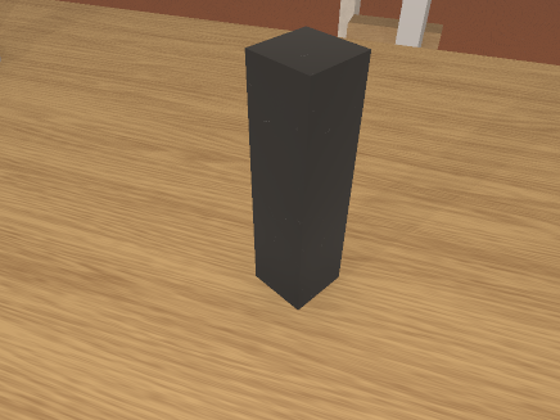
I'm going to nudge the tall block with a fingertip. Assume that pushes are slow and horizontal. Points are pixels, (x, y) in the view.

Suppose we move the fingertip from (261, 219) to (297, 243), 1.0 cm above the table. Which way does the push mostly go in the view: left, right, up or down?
right

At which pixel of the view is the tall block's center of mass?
(301, 186)

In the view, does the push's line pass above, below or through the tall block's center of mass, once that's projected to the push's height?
Above it

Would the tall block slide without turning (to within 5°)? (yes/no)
no
